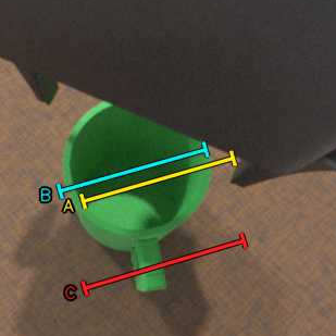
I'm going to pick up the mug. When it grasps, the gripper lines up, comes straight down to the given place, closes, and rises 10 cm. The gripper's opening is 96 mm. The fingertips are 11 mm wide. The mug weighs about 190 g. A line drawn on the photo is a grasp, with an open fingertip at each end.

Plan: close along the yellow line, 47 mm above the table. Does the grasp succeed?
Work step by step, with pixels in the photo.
Open fingertips: (83, 201) and (233, 158)
Way in: a finger hits the mug at (76, 190).
Answer: No
